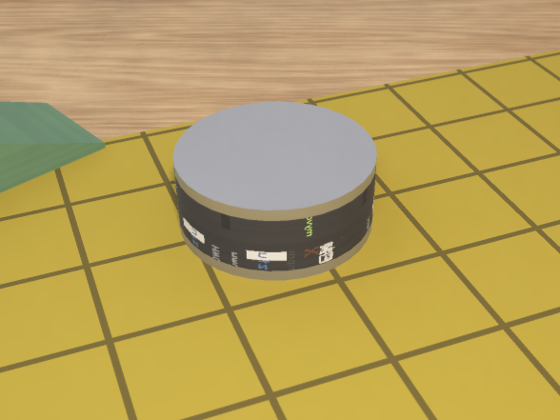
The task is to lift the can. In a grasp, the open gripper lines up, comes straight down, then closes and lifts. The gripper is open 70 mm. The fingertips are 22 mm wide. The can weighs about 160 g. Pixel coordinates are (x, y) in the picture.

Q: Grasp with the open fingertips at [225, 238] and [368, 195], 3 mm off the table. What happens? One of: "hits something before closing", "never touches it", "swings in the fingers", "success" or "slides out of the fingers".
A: hits something before closing
